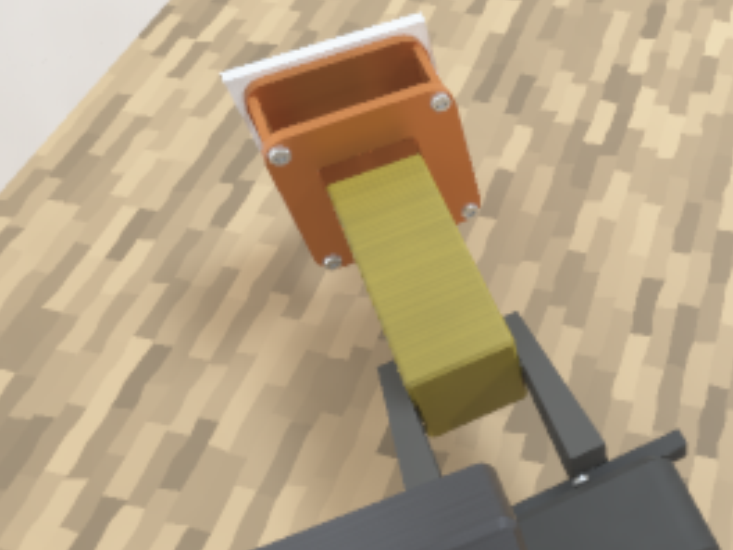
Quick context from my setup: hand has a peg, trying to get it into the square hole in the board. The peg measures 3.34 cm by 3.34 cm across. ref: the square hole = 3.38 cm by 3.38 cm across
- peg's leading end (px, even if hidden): [385, 200]
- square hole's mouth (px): [379, 187]
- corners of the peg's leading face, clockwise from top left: [329, 185], [417, 154], [436, 213], [355, 243]
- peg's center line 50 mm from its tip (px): [430, 300]
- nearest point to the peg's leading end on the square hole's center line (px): [385, 200]
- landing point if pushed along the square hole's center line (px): [379, 187]
